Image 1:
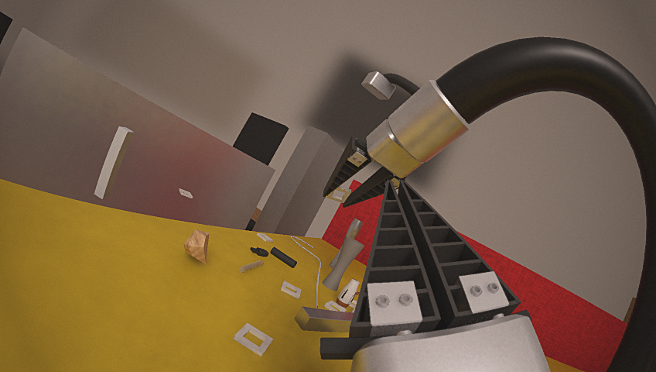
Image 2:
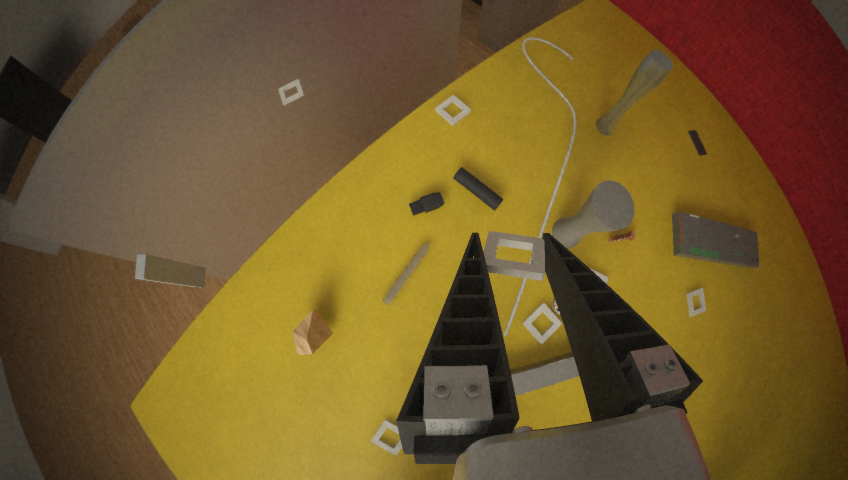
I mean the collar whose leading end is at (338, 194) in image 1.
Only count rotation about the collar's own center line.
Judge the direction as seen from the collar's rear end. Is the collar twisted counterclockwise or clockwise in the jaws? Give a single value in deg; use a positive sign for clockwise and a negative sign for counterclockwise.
15
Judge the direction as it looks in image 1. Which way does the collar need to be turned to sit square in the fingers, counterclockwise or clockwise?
Clockwise
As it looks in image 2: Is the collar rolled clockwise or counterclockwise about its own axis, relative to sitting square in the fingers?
Clockwise
